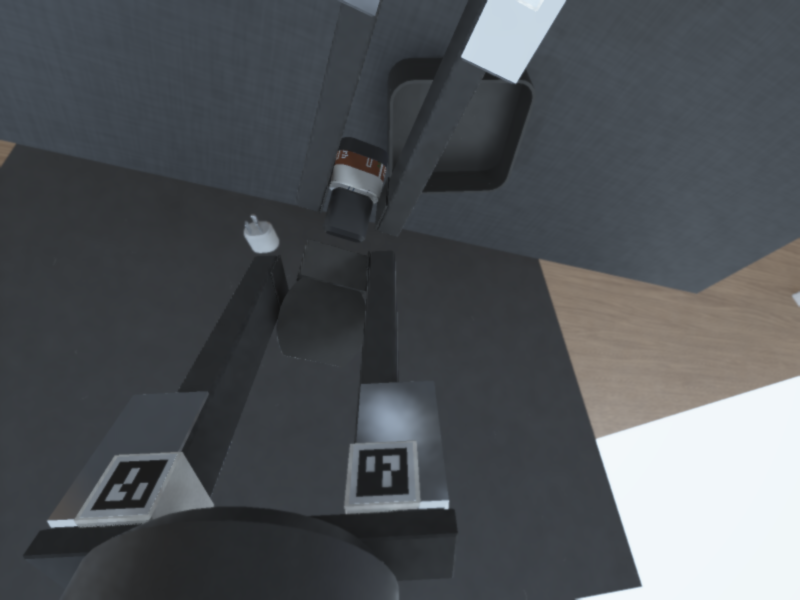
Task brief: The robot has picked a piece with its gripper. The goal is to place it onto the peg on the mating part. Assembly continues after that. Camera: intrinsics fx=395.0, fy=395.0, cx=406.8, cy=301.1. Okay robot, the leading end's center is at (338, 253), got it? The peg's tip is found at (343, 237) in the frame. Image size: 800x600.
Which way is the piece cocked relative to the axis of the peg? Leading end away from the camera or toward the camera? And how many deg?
0 deg

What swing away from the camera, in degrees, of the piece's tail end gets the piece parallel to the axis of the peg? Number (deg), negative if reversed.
0

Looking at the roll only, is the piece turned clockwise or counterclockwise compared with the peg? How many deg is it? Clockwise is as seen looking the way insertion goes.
0 deg

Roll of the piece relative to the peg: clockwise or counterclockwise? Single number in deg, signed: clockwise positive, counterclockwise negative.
0

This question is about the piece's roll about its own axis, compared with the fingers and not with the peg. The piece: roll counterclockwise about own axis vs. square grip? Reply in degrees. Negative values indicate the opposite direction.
-19

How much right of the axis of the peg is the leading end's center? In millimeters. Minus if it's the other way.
0

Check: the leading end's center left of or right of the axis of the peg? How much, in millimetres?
0 mm

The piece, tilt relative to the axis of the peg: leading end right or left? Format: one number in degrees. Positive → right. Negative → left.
0

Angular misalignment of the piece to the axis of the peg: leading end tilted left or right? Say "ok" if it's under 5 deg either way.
ok
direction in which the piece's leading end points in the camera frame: [0.19, -0.96, 0.20]
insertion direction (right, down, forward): [0.19, -0.96, 0.20]
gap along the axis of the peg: 9 mm
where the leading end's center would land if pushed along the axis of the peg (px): (342, 236)
